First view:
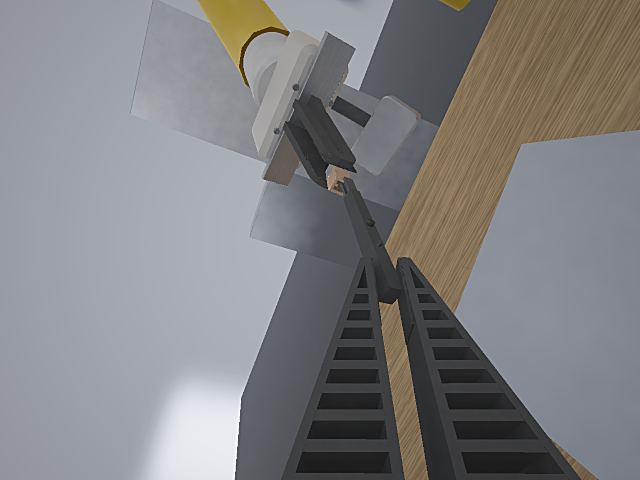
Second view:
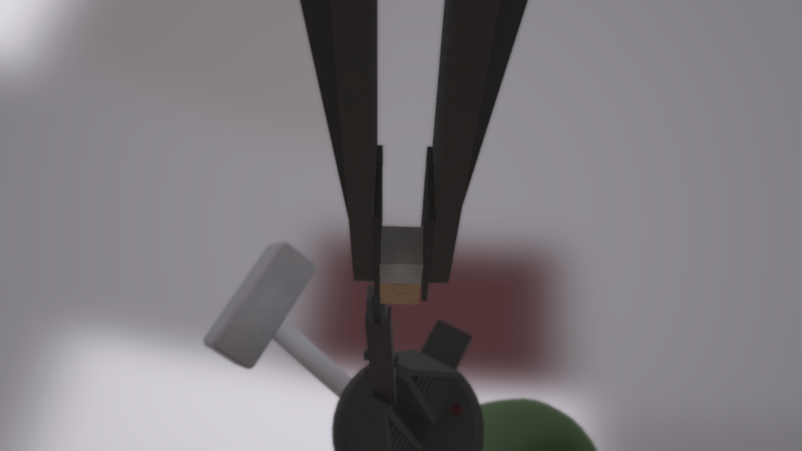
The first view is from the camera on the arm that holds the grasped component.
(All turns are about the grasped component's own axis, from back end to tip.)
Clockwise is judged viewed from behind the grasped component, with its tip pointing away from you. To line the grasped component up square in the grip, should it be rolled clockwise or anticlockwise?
anticlockwise

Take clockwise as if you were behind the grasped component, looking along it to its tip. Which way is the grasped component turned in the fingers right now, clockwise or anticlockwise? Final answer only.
clockwise

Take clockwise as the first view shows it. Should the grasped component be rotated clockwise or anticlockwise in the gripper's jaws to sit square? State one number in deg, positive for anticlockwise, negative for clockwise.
27

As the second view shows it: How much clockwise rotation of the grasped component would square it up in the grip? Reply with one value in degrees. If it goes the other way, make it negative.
27
